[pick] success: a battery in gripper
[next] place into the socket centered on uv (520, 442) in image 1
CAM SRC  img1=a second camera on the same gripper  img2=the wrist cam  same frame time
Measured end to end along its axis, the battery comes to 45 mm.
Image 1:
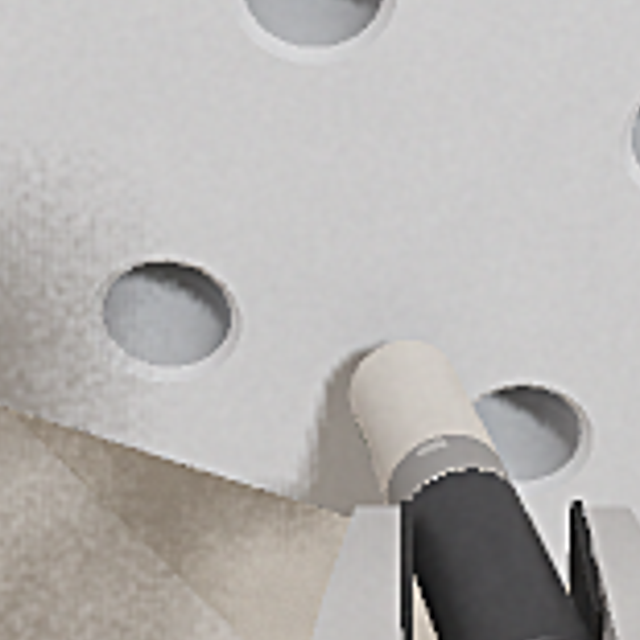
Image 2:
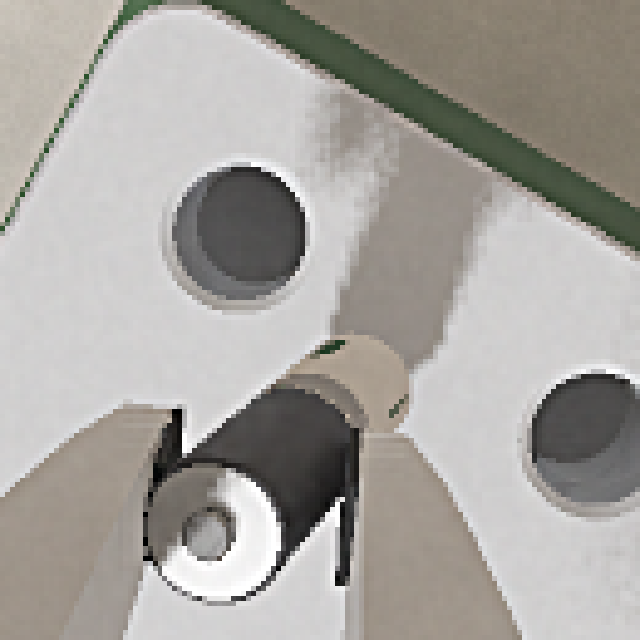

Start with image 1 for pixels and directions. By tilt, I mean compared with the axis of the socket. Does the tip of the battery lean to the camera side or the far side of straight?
It leans to the far side, by 6°.
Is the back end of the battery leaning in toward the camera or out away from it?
toward
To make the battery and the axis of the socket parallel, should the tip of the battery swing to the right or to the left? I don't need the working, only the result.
right
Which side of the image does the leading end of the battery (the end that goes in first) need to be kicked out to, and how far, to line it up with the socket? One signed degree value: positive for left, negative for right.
-12°
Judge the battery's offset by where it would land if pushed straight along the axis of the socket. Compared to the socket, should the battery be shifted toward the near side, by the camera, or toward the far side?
Toward the far side, 13.5 mm.
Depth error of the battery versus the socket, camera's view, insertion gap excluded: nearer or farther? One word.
nearer
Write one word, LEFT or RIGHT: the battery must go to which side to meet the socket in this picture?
RIGHT
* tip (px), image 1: (401, 386)
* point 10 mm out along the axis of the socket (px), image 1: (529, 508)
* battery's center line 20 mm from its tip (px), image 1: (454, 505)
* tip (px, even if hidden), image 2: (356, 388)
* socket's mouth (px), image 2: (239, 233)
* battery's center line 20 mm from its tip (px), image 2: (300, 443)
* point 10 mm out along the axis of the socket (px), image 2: (231, 238)
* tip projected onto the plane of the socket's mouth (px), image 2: (356, 379)
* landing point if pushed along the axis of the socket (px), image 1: (400, 345)
